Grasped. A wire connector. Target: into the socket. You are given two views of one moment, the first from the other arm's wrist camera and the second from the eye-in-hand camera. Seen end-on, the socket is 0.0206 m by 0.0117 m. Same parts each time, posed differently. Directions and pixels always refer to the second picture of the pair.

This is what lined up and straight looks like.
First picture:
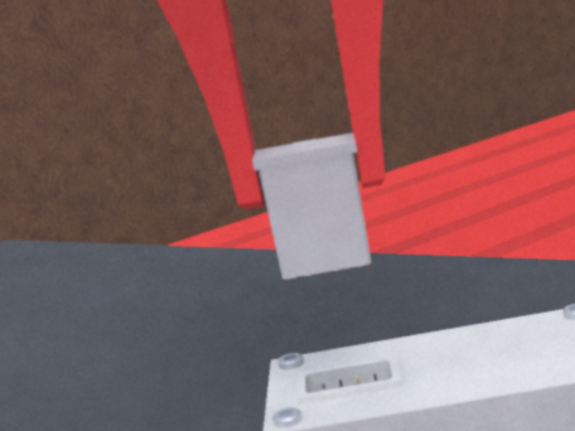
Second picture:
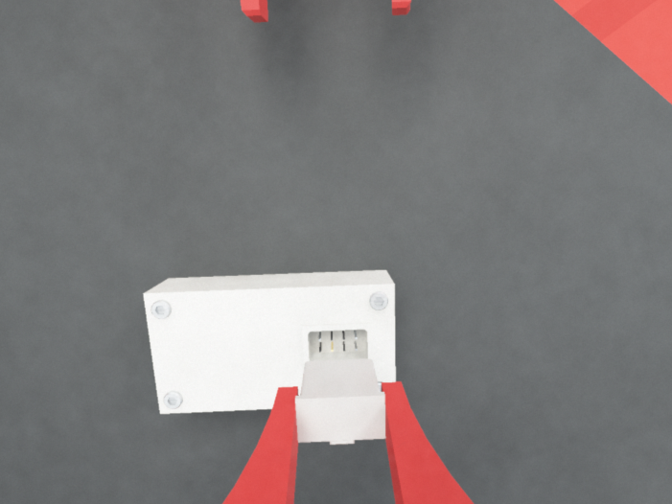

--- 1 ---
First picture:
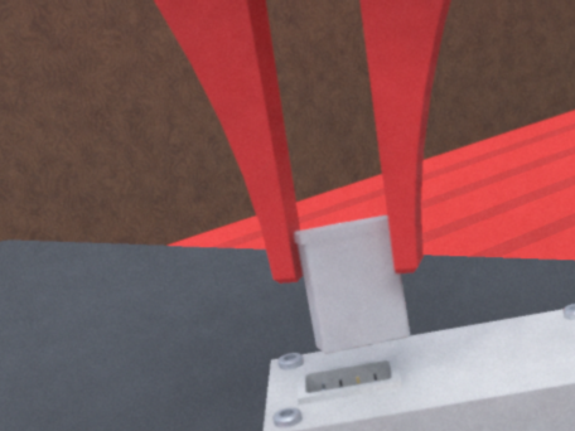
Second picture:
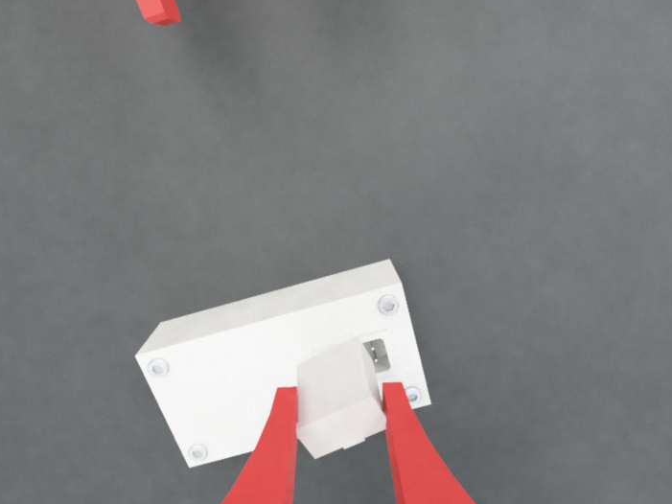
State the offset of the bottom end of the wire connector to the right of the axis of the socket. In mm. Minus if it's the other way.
-6.1

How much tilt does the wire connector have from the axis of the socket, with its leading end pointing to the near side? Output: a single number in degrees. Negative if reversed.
10

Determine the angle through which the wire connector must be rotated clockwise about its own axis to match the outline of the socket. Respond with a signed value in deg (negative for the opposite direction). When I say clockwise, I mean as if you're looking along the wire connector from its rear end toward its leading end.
12

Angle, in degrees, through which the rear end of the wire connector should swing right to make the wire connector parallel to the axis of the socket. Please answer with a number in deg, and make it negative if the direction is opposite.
-1

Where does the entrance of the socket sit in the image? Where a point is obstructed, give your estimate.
[355, 362]

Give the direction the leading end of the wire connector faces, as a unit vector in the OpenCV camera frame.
[-0.09, -0.51, 0.86]
